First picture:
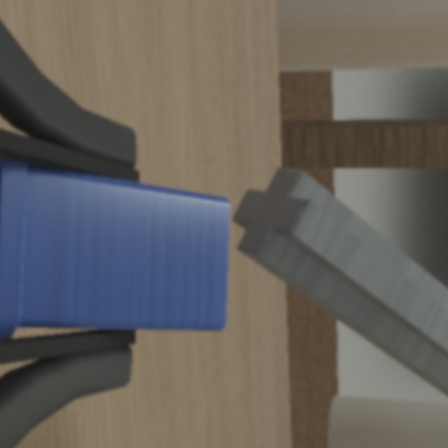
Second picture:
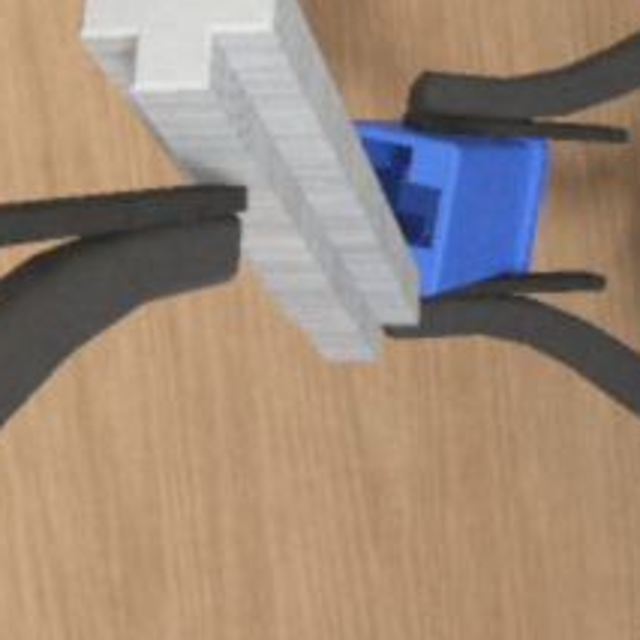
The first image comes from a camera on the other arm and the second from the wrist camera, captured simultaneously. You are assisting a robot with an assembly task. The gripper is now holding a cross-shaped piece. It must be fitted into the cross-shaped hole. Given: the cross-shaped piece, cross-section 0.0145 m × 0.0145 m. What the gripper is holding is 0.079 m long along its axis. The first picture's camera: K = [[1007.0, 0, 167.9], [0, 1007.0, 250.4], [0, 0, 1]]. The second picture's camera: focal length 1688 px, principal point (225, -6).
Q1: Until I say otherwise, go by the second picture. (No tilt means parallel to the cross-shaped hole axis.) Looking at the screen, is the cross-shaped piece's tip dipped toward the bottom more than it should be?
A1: Yes
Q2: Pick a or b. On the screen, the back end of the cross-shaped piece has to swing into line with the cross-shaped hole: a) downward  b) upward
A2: a
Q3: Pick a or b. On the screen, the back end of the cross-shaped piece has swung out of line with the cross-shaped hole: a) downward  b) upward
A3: b
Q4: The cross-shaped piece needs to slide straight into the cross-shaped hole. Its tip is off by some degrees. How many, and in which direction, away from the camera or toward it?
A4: 14 degrees, away from the camera.
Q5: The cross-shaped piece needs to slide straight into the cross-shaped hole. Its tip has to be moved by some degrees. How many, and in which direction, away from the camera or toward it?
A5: 14 degrees, toward the camera.
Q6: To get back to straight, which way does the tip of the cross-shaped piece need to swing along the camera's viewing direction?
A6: Toward the camera
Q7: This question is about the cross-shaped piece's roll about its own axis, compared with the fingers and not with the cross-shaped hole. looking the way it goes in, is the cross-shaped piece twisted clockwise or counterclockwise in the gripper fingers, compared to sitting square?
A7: counterclockwise
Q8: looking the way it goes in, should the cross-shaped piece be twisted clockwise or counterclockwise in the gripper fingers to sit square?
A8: clockwise
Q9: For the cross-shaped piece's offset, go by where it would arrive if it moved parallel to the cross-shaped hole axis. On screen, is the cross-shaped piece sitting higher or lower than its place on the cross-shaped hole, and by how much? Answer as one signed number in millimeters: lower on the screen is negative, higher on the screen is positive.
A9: -10.3 mm
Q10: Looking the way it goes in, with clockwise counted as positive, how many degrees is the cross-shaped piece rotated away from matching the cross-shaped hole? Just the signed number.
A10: -14
